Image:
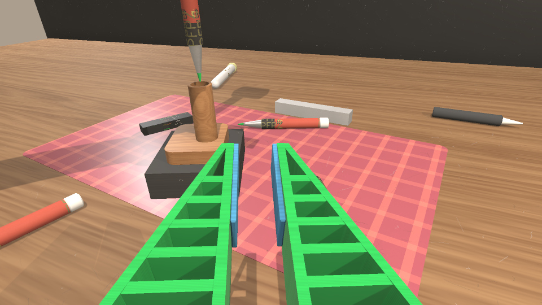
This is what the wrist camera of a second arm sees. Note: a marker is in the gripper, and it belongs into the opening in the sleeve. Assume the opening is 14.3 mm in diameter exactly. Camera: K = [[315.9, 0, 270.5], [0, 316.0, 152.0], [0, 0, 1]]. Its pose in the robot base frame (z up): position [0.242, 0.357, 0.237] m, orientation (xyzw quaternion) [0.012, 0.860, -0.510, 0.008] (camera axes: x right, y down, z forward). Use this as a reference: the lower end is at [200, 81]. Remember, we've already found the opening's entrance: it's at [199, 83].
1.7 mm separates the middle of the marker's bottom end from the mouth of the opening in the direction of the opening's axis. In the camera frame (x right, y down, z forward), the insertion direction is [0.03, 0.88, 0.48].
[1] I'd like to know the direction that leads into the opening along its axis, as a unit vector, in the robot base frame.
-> [0.00, 0.00, -1.00]
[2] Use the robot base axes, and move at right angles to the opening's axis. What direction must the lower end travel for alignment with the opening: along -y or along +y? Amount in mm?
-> Hard to tell from this view: somewhere between 2.0 mm -y and 8.0 mm +y. I'd look again from closer, or from another side.
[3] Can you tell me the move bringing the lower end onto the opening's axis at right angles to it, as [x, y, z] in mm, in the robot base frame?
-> [0.5, 0.8, 0.0]
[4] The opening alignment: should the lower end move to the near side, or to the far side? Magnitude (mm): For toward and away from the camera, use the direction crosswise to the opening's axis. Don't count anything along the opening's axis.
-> Unclear from this view: probably between 3.0 mm to the near side and 9.0 mm to the far side. A closer look or another angle would help.
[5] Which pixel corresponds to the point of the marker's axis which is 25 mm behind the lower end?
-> [195, 47]
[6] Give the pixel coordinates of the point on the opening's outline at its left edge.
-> [190, 84]
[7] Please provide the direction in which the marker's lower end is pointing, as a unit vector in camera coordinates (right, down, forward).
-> [0.03, 0.88, 0.48]
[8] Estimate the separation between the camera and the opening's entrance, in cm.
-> 25.5 cm
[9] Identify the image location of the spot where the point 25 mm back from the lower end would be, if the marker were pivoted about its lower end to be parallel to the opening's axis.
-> [195, 47]
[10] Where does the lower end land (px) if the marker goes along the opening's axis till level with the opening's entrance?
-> [200, 83]
